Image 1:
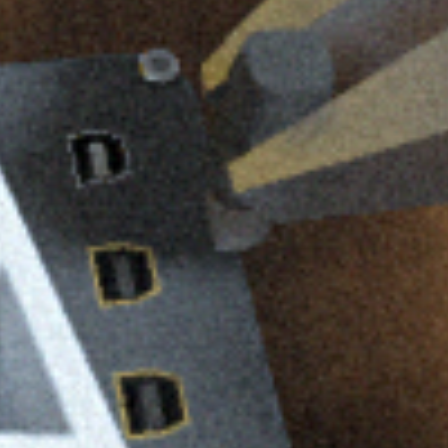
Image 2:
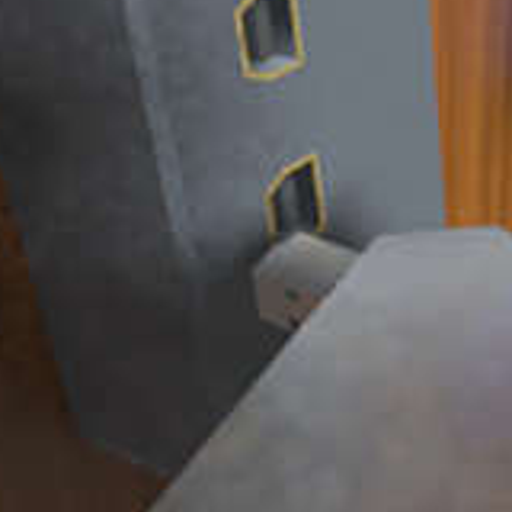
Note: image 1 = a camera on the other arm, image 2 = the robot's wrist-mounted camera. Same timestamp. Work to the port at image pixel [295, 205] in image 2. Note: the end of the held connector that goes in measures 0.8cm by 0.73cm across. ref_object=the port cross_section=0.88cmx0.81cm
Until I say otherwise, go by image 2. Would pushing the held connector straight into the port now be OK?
Not yet. Tilt the held connector's rear end 3.5 degrees up in the image, pivoting on its tip. Shift the held connector 8.3 mm up in the image and 12.6 mm farther from the camera. Then slide it straight in.
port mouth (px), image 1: (124, 273)
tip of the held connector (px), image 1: (235, 226)
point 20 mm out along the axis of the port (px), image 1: (135, 201)
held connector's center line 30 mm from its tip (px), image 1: (276, 97)
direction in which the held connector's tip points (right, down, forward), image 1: [-0.04, 0.66, 0.75]
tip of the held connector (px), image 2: (279, 279)
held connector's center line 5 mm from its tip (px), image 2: (313, 292)
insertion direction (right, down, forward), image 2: [-0.79, -0.28, 0.55]
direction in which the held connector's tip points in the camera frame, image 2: [-0.75, -0.33, 0.57]
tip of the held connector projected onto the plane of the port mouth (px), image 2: (206, 257)
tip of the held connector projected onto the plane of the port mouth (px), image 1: (225, 264)
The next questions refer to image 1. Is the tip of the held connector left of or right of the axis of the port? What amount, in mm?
right, 14.1 mm
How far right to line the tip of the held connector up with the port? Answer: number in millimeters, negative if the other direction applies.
-14.1
